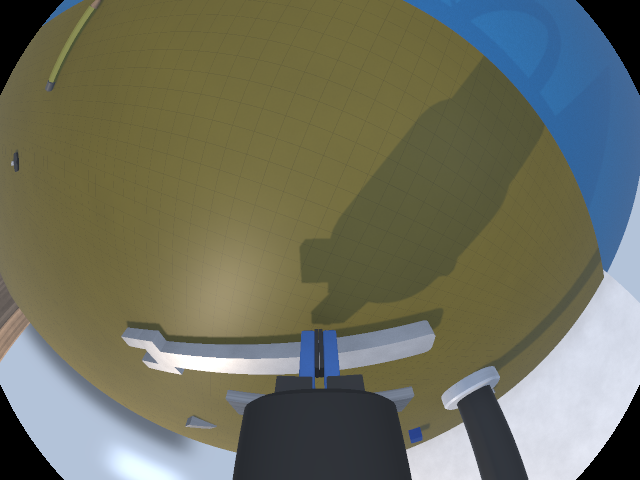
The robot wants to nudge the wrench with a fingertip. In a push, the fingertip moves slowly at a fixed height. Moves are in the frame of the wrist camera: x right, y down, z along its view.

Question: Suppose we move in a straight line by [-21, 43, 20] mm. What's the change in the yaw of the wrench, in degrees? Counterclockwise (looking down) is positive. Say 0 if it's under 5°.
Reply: -15

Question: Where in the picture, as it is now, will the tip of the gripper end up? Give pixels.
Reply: [292, 371]

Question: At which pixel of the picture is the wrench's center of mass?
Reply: [234, 359]

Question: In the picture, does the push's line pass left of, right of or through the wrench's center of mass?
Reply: Right of it
